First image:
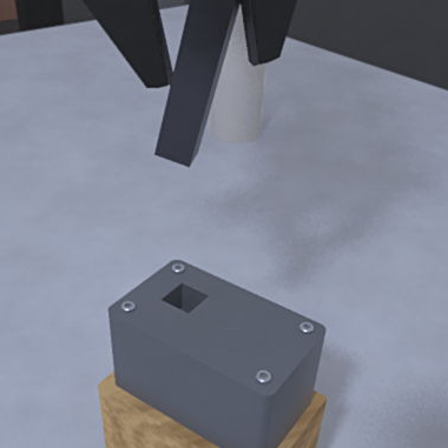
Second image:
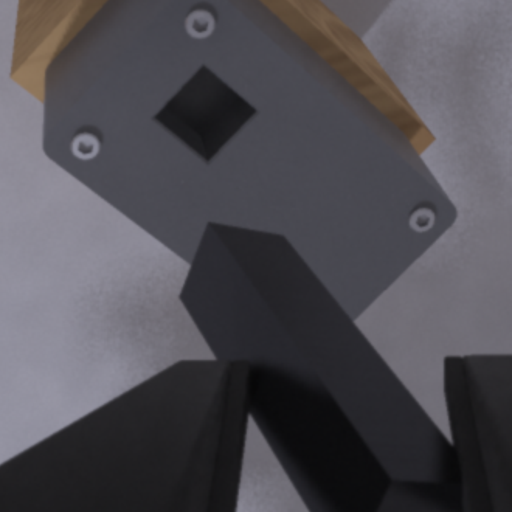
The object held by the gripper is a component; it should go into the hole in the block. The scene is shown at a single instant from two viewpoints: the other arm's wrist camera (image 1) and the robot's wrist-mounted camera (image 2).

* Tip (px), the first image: x=176, y=153
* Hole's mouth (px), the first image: x=185, y=296
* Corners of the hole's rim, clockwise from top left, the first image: x=160, y=298, x=181, y=282, x=209, y=294, x=188, y=312
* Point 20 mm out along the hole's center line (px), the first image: x=185, y=248
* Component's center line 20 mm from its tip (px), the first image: x=193, y=87
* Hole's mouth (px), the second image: x=206, y=114
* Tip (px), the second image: x=231, y=265
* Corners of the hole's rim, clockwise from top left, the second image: x=204, y=65, x=257, y=111, x=208, y=162, x=154, y=118
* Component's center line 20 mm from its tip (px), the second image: x=295, y=357
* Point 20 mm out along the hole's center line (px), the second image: x=221, y=163
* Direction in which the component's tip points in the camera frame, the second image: [-0.43, -0.46, 0.78]
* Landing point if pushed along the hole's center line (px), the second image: x=189, y=113
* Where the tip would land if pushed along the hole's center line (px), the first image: x=177, y=296
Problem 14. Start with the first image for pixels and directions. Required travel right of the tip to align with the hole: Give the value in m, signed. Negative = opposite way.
+0.0026
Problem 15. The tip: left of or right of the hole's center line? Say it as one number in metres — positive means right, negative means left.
-0.0026
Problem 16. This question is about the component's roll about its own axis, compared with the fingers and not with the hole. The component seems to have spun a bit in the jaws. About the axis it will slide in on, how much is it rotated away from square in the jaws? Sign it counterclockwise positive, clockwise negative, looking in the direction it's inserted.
-25°
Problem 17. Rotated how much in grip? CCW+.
-25°
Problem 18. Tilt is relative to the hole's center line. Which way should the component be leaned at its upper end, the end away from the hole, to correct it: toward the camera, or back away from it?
Back away from it
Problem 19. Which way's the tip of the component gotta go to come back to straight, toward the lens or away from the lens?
Toward
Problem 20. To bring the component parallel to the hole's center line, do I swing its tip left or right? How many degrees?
13 degrees right
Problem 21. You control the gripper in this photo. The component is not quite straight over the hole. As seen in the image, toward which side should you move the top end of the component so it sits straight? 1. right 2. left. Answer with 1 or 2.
2
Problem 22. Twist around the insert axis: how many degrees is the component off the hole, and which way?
23°, counterclockwise
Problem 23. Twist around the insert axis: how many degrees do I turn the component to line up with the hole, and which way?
23°, clockwise
